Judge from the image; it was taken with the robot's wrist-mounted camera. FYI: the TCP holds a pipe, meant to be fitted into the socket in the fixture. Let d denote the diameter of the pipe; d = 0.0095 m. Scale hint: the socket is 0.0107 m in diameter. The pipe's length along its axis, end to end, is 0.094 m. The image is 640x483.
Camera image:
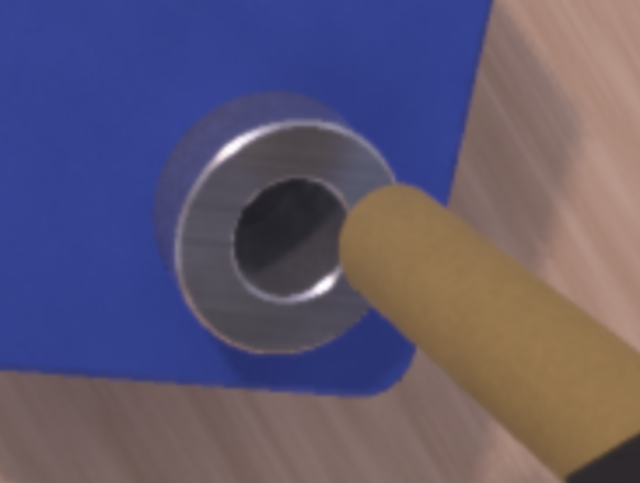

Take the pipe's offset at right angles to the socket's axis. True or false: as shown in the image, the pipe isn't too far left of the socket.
True

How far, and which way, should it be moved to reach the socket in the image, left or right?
4.6 mm left

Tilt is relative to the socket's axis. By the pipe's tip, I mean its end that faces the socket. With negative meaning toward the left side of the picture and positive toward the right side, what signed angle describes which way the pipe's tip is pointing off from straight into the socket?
-4°

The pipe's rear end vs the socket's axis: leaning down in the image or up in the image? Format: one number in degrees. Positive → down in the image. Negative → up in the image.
-2

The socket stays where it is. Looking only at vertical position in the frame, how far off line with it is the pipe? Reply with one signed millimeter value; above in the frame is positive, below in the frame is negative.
+4.1 mm

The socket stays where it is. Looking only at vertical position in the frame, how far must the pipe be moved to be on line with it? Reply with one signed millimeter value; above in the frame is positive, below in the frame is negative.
-4.1 mm

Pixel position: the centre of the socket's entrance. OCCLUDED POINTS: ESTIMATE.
[293, 239]

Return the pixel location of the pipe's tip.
[391, 241]

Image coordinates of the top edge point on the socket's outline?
[293, 180]

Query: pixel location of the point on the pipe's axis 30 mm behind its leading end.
[598, 414]

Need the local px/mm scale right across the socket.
10.9

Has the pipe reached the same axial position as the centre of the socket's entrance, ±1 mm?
no

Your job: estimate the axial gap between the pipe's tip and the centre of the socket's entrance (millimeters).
11.5 mm

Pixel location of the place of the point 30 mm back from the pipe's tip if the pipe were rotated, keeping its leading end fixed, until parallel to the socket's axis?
[567, 431]

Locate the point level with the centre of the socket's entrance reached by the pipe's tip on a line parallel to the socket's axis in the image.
[342, 188]

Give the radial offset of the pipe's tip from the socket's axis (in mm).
6.1 mm
